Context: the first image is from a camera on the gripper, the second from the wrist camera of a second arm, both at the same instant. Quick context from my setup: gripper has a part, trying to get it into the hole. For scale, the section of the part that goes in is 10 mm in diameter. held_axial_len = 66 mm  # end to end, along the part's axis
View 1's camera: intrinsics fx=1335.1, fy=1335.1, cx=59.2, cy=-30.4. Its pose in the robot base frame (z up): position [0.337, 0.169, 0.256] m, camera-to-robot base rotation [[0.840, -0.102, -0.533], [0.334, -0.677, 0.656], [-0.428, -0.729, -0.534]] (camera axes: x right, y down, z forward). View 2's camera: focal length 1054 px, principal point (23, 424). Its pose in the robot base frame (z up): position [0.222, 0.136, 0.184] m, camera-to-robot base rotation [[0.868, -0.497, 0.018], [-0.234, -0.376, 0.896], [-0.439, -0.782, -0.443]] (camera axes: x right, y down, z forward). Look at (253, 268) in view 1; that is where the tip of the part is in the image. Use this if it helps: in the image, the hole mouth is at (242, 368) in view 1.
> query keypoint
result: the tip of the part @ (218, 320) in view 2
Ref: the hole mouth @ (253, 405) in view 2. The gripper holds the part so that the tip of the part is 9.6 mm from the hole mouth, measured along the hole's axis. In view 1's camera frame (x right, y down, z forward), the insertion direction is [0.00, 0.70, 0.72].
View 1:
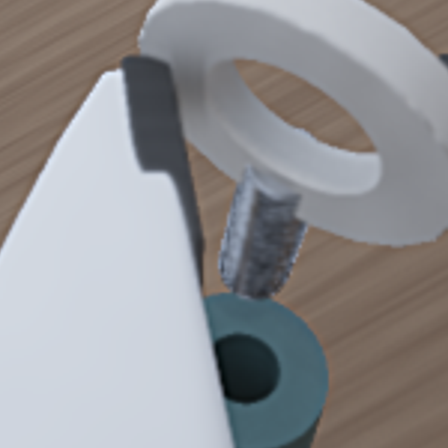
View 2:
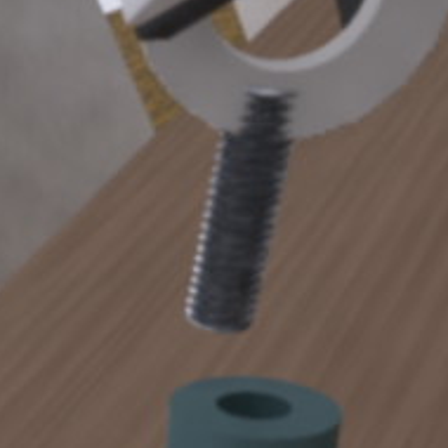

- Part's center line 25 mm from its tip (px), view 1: (276, 191)
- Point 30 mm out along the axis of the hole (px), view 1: (266, 250)
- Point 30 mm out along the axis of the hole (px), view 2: (274, 189)
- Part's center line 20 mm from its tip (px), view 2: (246, 186)
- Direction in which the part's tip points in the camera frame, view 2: [-0.10, 0.85, 0.52]
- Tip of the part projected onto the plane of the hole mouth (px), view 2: (213, 382)
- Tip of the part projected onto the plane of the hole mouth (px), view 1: (246, 303)

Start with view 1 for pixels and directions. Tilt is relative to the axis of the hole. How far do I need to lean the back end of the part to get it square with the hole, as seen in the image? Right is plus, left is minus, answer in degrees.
-2°

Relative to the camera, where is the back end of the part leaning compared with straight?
Toward the camera

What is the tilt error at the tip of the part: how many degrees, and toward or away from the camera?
10° away from the camera

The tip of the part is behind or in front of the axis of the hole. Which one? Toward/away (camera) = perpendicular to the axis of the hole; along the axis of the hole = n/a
Behind

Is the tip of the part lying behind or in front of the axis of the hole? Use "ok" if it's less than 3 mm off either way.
Behind

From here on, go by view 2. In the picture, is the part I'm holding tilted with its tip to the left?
Yes

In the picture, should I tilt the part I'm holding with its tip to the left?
No
